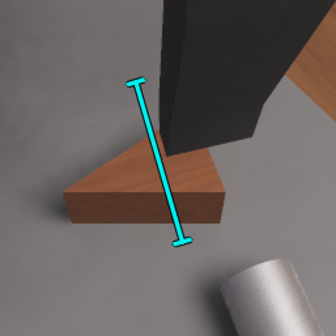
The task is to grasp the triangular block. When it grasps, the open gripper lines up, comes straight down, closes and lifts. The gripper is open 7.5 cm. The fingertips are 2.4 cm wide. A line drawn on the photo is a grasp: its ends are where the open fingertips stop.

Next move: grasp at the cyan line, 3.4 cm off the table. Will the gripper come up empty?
Yes
